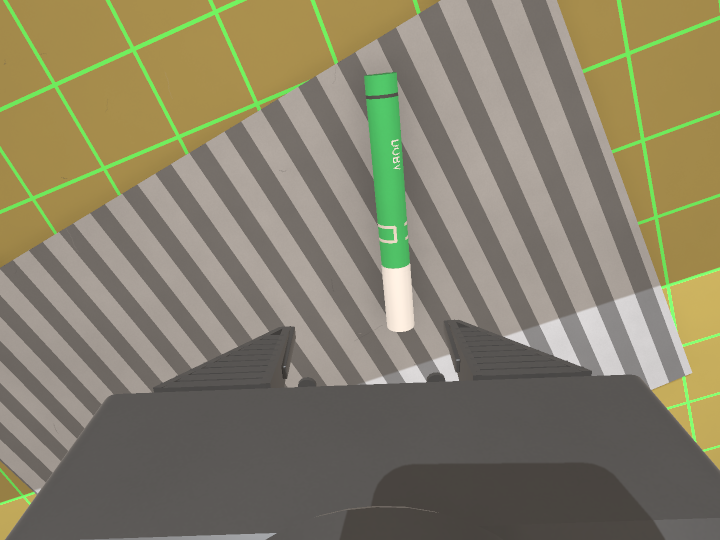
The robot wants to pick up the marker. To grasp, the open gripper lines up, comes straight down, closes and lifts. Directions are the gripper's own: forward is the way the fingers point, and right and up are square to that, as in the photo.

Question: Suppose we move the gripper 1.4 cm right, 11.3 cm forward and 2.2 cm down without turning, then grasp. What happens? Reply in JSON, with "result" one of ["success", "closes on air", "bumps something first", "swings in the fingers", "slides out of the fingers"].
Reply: {"result": "success"}

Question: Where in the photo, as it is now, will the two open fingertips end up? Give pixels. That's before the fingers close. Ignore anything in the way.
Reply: [344, 266] and [437, 262]

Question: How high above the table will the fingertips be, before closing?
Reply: 0.3 cm
